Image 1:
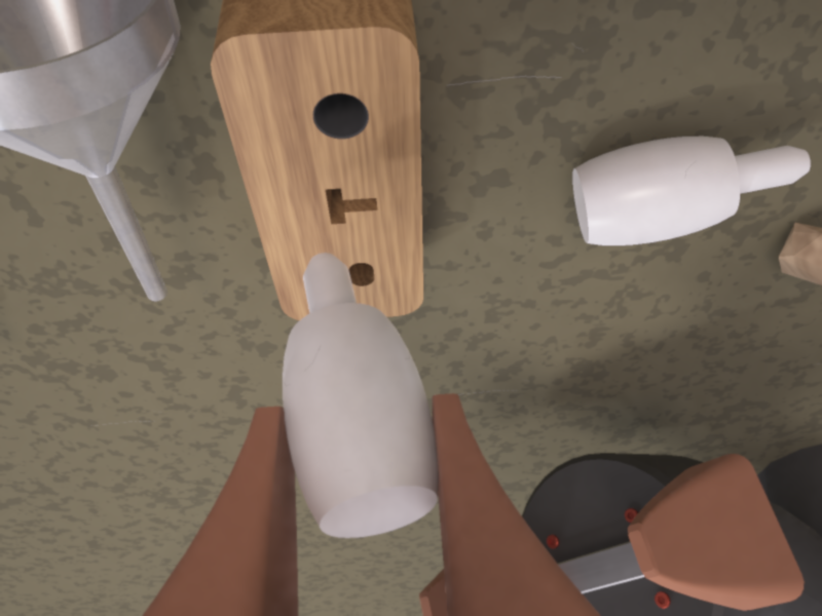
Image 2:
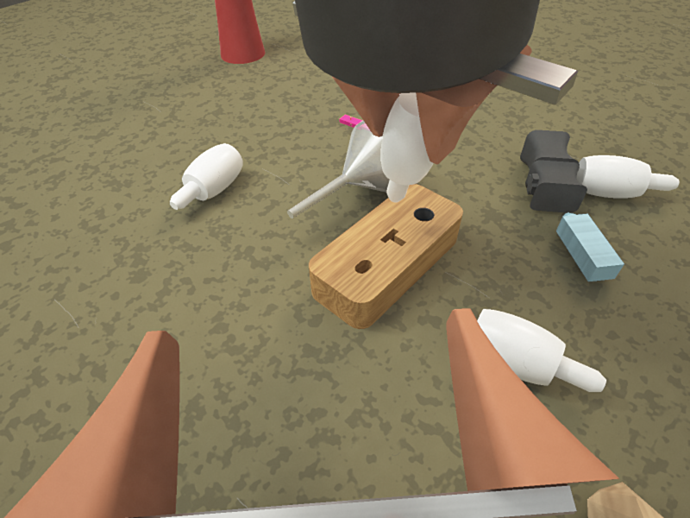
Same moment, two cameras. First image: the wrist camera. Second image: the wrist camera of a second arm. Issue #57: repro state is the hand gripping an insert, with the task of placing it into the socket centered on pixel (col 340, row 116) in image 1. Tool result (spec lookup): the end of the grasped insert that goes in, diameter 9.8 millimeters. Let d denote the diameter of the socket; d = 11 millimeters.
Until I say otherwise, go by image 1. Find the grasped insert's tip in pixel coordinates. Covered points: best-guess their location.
(323, 262)

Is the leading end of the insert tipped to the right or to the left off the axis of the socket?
left

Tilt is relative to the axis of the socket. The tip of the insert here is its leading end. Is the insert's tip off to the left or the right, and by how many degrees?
The left, 10°

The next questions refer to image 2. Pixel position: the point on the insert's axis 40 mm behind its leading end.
(413, 135)

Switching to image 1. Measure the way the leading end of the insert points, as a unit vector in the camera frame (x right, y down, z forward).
[-0.24, -0.78, 0.58]

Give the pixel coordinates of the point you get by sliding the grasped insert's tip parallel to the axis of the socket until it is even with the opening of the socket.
(324, 192)

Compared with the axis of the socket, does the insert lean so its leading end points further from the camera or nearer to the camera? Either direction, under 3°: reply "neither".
neither

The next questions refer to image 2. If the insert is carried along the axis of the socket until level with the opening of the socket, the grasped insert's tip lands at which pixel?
(392, 228)

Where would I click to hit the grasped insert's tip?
(394, 198)

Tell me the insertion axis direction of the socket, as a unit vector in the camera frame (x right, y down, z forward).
[0.02, 0.67, 0.74]

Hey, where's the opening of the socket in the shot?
(423, 214)

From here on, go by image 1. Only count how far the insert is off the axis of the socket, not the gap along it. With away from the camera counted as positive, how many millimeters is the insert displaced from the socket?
21.7 mm

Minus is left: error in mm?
-3.6 mm

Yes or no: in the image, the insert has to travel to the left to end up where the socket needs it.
No

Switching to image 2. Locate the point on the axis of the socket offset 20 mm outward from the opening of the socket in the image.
(428, 186)

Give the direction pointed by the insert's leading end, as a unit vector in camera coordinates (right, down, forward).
[-0.11, 0.58, 0.81]

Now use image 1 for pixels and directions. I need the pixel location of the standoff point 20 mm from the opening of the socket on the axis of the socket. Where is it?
(341, 182)

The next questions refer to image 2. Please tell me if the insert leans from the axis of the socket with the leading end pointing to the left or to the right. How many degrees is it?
left, 9°

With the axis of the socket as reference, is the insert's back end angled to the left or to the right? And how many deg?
right, 9°
